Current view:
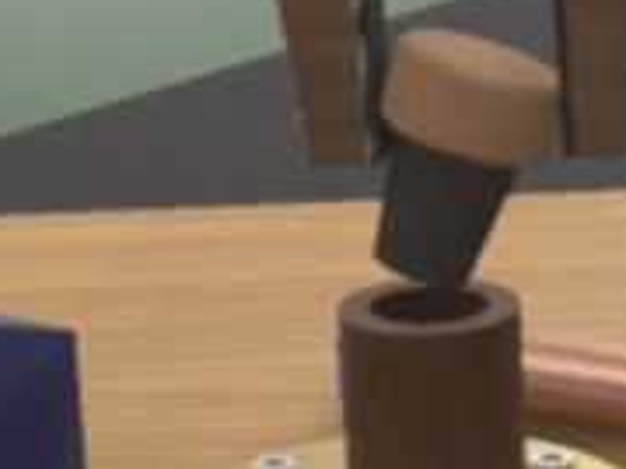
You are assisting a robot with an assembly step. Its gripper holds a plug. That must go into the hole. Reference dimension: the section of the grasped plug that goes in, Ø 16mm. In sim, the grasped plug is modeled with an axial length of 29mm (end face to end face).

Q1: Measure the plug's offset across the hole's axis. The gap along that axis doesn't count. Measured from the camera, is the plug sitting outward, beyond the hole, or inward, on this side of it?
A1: Inward
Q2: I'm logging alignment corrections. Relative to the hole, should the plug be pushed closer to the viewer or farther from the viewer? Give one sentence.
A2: It should be pushed farther from the viewer.
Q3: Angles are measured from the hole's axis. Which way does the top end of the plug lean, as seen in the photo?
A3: Right
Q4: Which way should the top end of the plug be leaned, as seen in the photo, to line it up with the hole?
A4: Left
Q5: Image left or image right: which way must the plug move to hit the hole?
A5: Image right
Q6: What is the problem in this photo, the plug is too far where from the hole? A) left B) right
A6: A
